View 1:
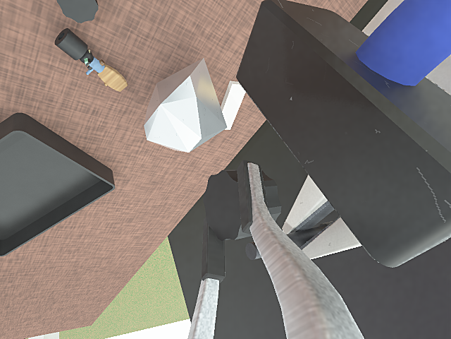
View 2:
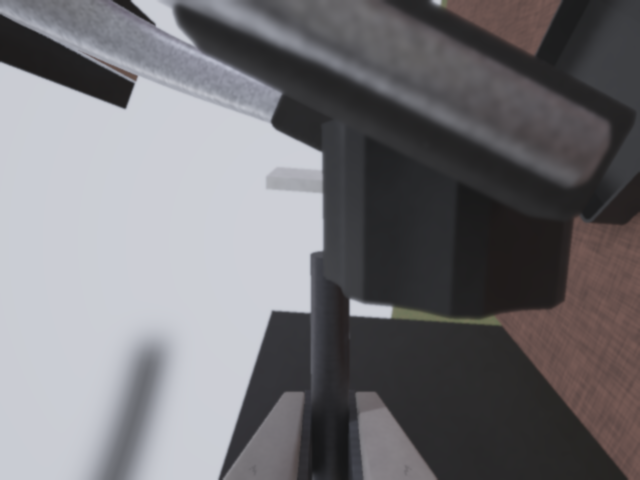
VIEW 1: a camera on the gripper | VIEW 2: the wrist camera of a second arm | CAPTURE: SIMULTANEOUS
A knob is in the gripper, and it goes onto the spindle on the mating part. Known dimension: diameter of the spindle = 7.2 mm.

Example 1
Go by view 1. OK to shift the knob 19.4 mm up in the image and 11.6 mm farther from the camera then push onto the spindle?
No. That move goes the wrong way. Shift the knob 19.4 mm down in the image and 11.6 mm farther from the camera. Then slide it straight on.
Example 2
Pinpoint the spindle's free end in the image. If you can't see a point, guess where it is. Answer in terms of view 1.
(250, 251)
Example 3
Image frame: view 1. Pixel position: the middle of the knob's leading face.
(257, 201)
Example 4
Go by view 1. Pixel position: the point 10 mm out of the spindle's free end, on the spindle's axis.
(232, 256)
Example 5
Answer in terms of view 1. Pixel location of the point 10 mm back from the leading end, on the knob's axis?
(238, 203)
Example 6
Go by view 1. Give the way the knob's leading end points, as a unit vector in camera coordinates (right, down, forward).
[0.80, -0.04, 0.60]
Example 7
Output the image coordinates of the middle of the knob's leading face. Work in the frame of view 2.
(433, 277)
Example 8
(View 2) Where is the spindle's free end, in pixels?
(330, 254)
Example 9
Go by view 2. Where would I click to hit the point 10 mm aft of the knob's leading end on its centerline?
(436, 193)
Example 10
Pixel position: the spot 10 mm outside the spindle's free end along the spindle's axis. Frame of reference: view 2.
(330, 196)
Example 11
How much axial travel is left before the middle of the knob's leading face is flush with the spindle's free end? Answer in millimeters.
0.9 mm
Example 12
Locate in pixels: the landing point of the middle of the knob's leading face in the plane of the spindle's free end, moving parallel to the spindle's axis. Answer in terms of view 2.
(432, 285)
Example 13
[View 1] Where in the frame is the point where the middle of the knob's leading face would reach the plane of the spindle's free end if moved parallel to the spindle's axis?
(259, 201)
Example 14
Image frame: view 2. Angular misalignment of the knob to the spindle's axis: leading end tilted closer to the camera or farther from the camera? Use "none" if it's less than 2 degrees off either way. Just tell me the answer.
none
